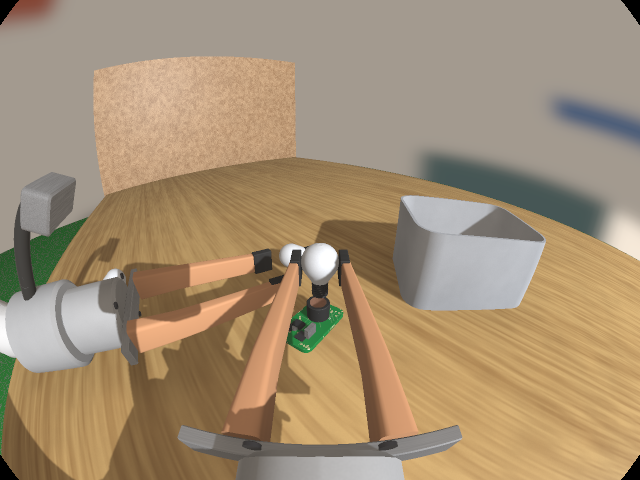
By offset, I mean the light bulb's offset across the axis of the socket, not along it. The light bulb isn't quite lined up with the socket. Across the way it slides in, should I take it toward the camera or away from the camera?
away
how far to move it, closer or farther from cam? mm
farther, 2.1 mm
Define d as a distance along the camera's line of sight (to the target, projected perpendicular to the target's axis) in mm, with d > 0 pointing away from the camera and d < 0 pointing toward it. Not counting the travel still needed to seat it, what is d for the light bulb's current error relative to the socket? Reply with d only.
-2.1
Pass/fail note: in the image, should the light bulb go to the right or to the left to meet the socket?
To the left
